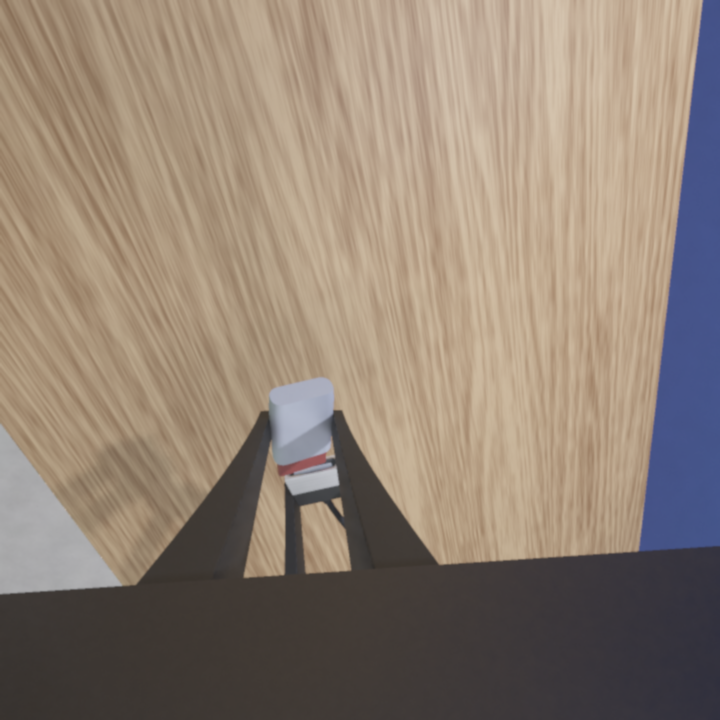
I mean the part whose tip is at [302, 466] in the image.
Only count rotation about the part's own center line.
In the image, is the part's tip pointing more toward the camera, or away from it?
away
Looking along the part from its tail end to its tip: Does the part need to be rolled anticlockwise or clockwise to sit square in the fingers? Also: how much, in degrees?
clockwise, 19 degrees
